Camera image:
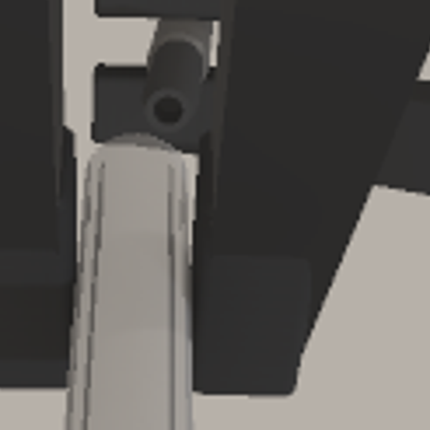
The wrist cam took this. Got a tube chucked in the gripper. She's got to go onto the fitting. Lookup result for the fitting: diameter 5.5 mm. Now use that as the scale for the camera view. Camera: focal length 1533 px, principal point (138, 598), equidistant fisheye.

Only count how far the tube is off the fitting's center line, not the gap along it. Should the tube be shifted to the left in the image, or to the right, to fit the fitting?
It should be shifted to the right.
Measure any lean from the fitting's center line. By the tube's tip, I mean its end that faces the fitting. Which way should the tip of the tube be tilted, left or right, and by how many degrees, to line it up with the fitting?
Right, 2.9 degrees
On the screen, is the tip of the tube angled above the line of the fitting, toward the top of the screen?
Yes
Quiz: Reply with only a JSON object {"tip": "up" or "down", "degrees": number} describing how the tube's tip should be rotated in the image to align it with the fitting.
{"tip": "down", "degrees": 13.7}
